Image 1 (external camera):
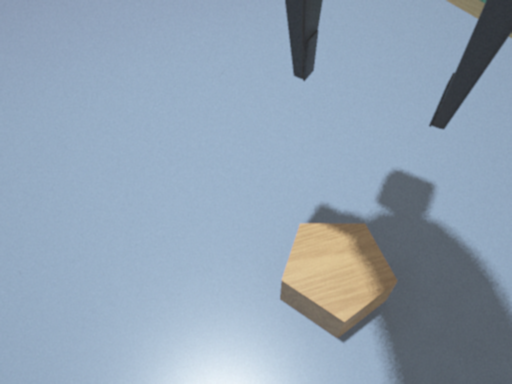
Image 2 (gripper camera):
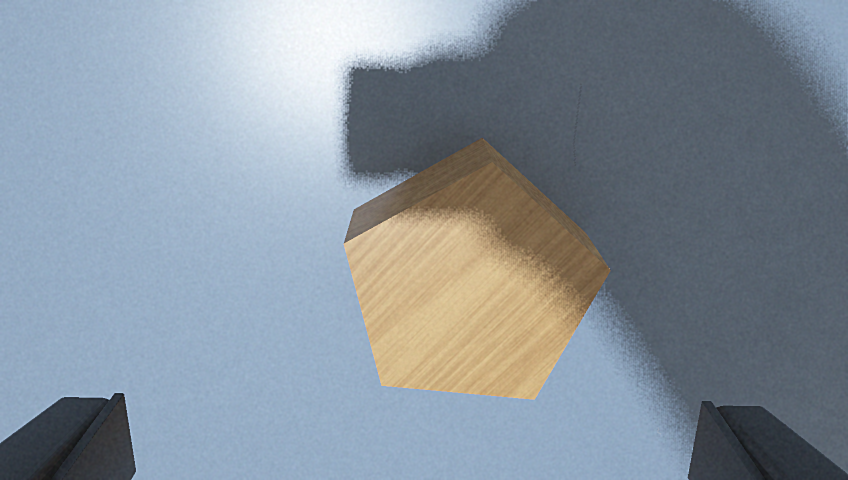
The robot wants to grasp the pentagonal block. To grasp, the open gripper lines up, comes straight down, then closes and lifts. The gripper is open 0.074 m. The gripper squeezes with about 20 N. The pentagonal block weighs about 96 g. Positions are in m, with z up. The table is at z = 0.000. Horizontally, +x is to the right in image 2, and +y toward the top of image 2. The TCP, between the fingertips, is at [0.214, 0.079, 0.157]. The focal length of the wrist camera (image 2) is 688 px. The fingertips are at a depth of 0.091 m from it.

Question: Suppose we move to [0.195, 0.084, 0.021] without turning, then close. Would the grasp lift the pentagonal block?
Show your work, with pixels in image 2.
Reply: Open fingertips: [239, 152] and [476, 156]
Their height above the table: 0.021 m
Way in: a finger hits the pentagonal block at [482, 166].
Answer: No
